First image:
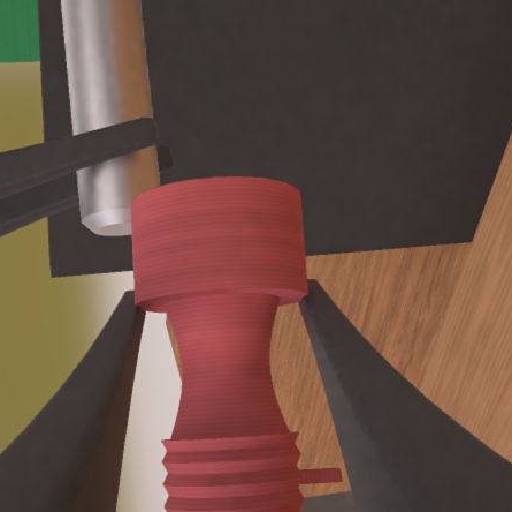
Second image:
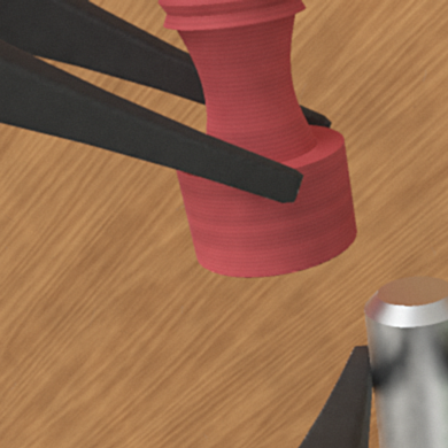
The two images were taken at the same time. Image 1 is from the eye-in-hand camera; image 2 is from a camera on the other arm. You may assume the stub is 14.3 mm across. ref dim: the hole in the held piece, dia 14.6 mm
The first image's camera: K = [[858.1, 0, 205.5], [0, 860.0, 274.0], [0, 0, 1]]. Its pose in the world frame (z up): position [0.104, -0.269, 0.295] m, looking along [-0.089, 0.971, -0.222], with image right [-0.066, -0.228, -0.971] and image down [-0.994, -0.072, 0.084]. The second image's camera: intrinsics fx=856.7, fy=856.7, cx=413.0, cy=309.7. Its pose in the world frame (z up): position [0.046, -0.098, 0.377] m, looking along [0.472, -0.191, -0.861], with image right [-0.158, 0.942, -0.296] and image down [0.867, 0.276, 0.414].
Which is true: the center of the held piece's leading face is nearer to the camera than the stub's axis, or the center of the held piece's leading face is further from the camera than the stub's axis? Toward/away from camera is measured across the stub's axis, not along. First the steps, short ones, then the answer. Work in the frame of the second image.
The second image: leading end at (277, 243), stub at (414, 290)
The first image: leading end at (215, 200), stub at (123, 229)
Let g be the gap along the axis, d the offset away from the second image's camera, and s the offset to the right in the second image
s ≈ -18.9 mm
In the second image it looks 9.2 mm out along the axis: 0.92 g + 0.4 d + 0.03 s = 9.2
In the first image it looks 13.8 mm across the axis (right is positive): 0.96 d + 0.28 s = 13.8
Solving: g = 2.0 mm, d = 19.9 mm
Answer: further
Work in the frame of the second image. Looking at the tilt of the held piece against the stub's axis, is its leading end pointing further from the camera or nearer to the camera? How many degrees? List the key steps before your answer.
Leading end at (277, 243)
30 mm back along its center line: (241, 45)
If it were straight, that would be at (247, 43)
The difference has a component of 1.5 px nearer to the camera
At about 1.0 px/mm, that's 1.5 / 1.0 = 1.5 mm
Its rear end leans asin(1.5 / 30) = 3° that way, so its leading end points further from the camera
Answer: further, 3 deg
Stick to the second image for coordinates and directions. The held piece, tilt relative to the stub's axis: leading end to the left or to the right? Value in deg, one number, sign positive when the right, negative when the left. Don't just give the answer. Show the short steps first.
Leading end at (277, 243)
30 mm back along its center line: (241, 45)
If it were straight, that would be at (247, 43)
The difference has a component of 5.5 px to the left
At about 7.2 px/mm, that's 5.5 / 7.2 = 0.8 mm
Its rear end leans asin(0.8 / 30) = 2° that way, so its leading end points to the right
Answer: +2
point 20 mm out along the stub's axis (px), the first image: (135, 344)
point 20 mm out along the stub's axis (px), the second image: (402, 147)
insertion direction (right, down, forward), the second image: [0.08, 0.91, 0.42]
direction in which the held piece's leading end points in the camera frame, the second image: [0.10, 0.88, 0.46]
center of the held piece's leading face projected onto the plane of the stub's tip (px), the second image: (279, 255)
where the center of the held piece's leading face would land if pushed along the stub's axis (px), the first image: (213, 186)
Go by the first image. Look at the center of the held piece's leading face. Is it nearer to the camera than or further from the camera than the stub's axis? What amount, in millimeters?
nearer, 23.0 mm
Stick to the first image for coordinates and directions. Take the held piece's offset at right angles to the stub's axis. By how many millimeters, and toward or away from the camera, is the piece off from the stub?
23.0 mm toward the camera.
